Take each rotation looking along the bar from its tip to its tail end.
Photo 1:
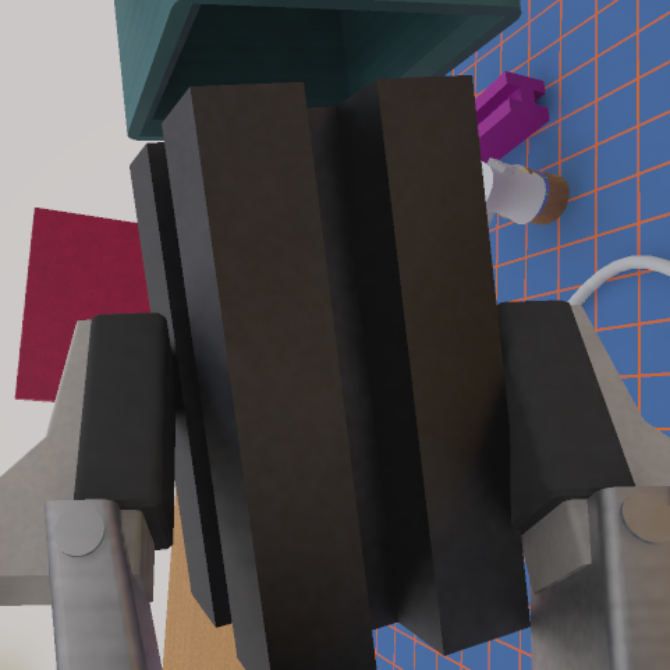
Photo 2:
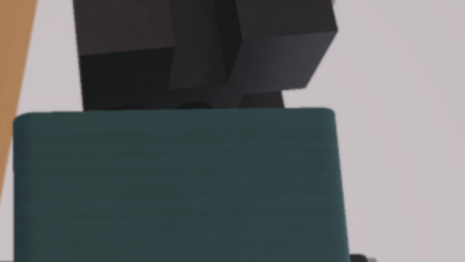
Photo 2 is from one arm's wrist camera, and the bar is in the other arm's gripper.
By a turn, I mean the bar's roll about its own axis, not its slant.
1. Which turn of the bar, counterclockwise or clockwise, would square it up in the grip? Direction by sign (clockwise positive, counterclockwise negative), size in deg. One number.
19
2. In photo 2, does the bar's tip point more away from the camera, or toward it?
toward
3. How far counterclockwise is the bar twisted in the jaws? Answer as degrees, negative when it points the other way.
19
